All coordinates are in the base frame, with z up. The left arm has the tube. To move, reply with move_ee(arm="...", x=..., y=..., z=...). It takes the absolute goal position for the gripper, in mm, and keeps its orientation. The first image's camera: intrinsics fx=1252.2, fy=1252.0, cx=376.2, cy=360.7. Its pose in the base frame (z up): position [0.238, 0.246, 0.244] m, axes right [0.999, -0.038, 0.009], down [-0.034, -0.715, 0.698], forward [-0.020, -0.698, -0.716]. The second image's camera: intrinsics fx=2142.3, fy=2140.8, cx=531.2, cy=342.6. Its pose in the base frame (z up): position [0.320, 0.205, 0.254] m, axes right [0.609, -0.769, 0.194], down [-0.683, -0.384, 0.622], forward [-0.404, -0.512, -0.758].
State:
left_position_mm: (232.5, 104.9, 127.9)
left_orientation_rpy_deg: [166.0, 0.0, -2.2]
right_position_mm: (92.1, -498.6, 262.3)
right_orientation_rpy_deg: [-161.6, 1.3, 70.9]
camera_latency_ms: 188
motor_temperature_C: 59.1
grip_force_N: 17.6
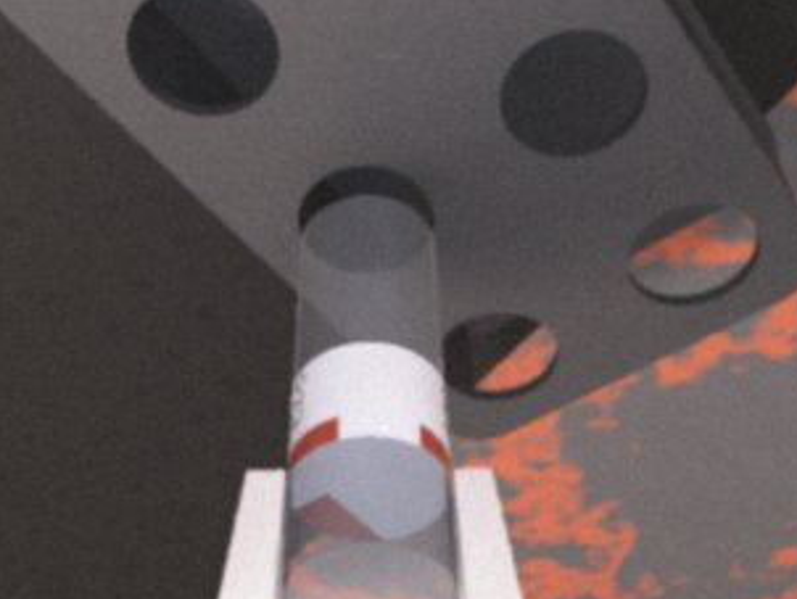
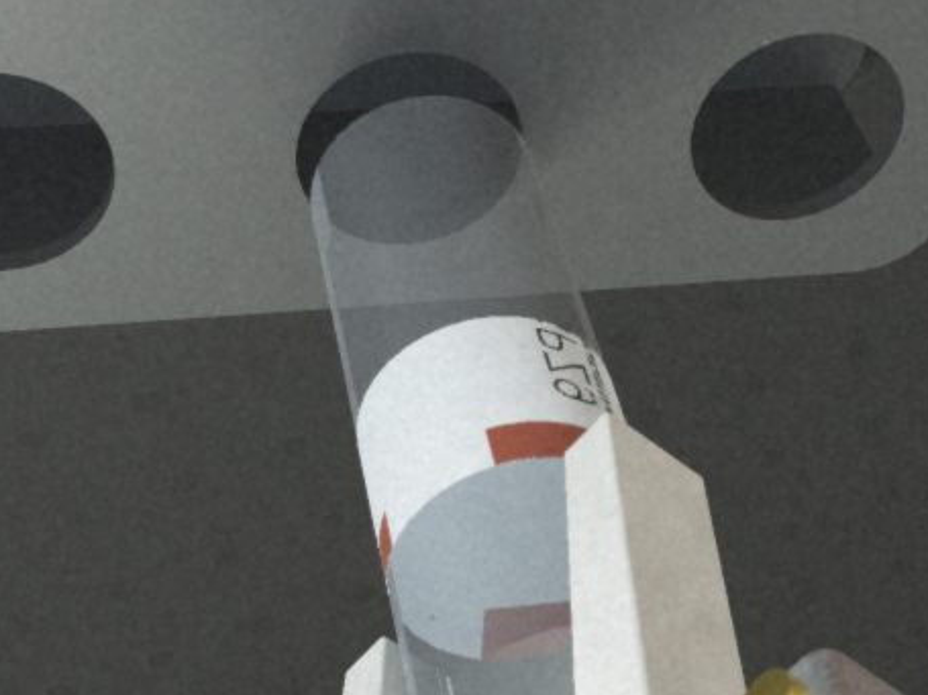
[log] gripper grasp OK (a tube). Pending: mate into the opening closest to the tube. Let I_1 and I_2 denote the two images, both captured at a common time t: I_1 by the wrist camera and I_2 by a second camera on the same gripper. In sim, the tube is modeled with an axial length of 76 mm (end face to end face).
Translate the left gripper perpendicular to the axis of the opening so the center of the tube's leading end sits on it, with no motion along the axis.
move_ee(arm="left", x=232.2, y=104.9, z=127.9)

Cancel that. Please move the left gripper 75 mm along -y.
move_ee(arm="left", x=232.5, y=29.9, z=127.9)

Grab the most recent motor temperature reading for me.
59.1 C
